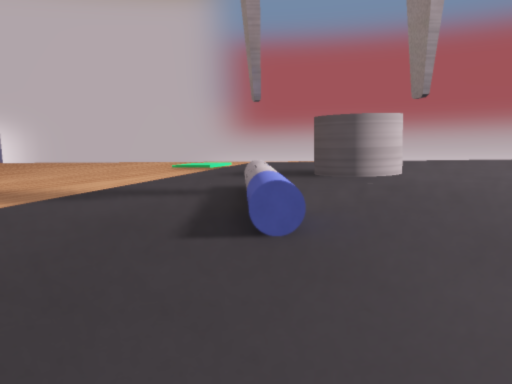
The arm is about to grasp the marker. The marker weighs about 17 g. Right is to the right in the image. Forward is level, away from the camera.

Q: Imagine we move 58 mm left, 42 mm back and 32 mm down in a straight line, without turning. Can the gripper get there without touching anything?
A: Yes.
